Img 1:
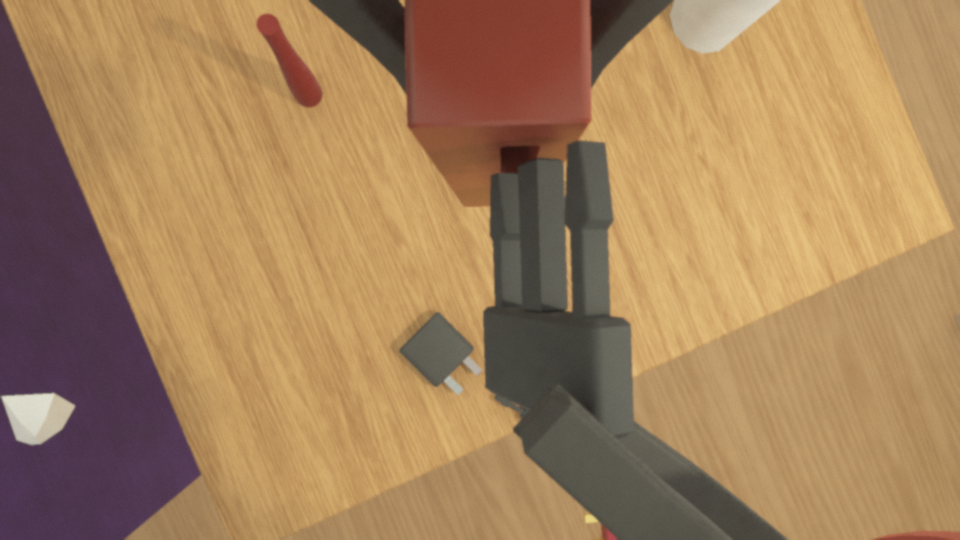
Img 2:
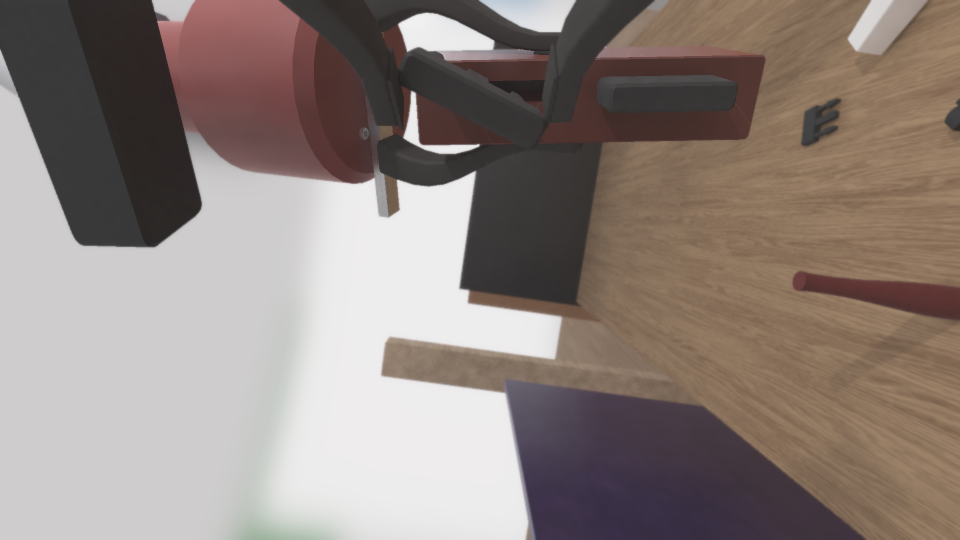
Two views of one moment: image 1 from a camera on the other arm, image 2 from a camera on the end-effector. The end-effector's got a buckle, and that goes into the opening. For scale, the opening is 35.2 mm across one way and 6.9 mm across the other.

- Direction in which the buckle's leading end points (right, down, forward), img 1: [-0.03, -1.00, -0.01]
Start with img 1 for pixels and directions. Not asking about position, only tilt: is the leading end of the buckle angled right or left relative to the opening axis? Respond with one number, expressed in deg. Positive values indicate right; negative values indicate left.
-1
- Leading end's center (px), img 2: (474, 81)
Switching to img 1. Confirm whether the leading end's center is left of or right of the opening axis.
Right
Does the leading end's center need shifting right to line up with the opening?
No
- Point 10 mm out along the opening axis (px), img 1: (518, 214)
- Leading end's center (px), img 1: (540, 161)
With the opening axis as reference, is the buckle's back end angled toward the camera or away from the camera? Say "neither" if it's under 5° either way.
neither
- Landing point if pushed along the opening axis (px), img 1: (539, 151)
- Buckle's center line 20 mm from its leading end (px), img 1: (543, 273)
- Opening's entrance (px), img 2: (513, 91)
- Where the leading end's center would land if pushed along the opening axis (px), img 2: (474, 80)
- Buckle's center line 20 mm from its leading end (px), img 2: (473, 89)
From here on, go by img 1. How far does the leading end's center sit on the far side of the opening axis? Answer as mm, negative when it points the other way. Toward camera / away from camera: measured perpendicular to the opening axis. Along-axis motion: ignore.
-12.2
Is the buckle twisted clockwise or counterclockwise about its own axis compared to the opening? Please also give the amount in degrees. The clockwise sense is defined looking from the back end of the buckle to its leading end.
27° clockwise
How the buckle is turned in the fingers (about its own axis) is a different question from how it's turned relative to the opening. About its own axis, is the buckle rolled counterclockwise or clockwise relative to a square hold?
Clockwise
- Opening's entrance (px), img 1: (517, 165)
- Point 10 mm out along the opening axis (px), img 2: (515, 96)
